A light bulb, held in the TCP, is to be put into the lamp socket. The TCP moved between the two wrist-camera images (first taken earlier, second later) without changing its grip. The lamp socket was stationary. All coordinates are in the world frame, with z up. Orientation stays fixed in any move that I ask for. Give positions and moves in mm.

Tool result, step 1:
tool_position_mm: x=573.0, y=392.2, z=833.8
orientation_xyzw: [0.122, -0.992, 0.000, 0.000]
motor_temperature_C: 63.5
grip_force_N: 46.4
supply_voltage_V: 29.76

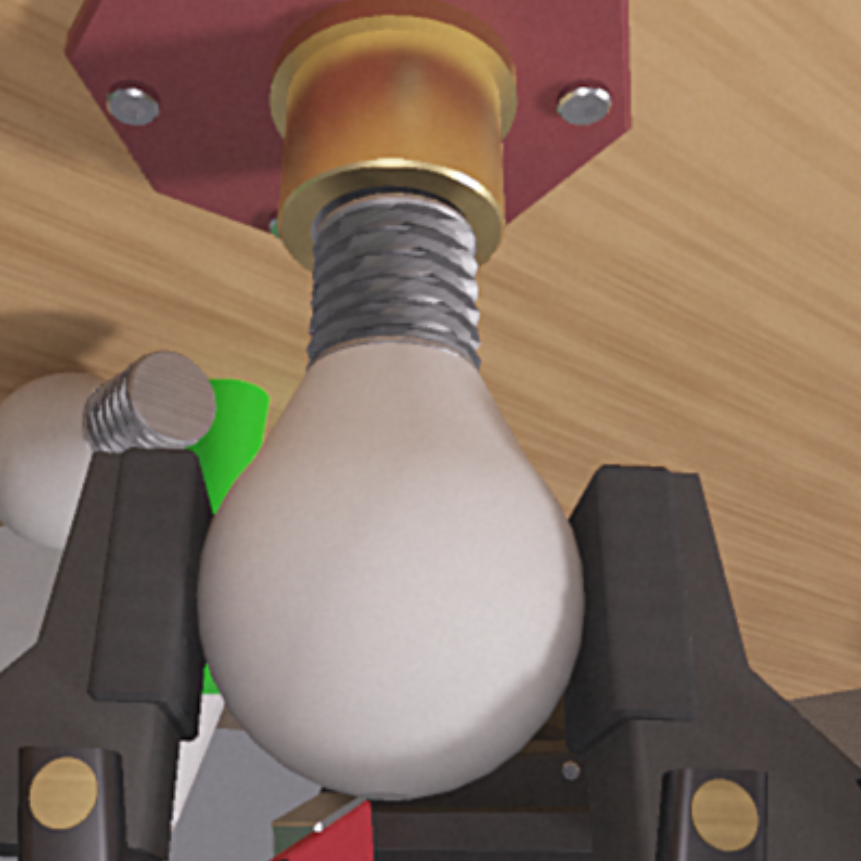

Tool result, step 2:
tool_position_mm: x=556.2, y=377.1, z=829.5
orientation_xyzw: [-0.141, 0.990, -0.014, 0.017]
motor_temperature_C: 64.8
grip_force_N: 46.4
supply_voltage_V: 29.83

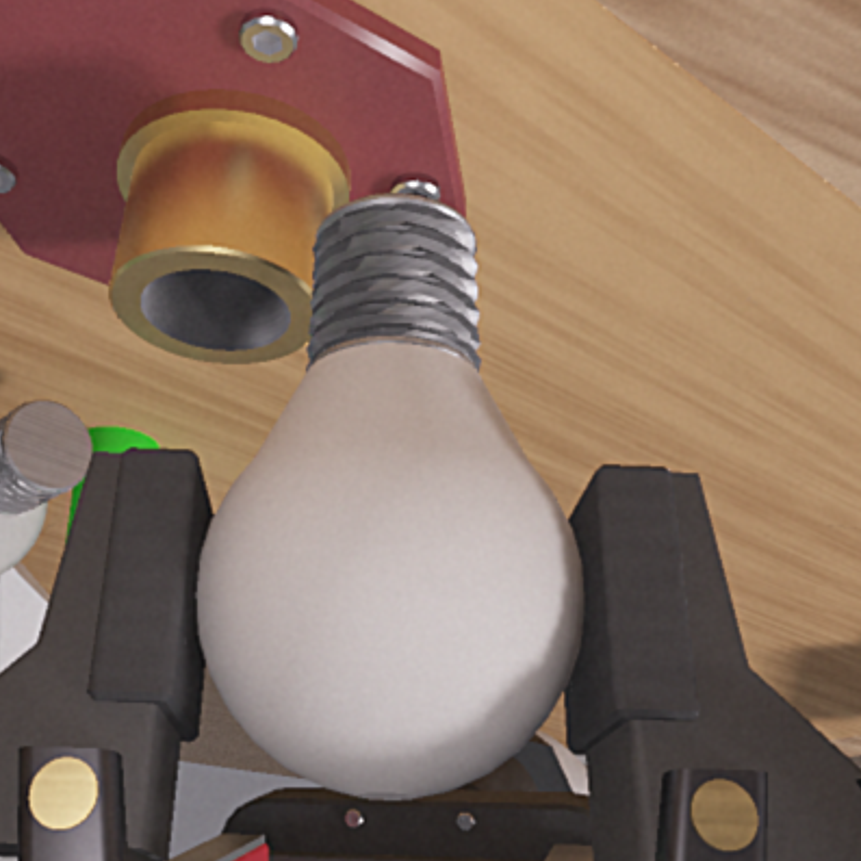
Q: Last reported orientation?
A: [-0.141, 0.990, -0.014, 0.017]
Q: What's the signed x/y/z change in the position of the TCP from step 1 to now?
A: x=-16.8, y=-15.1, z=-4.3
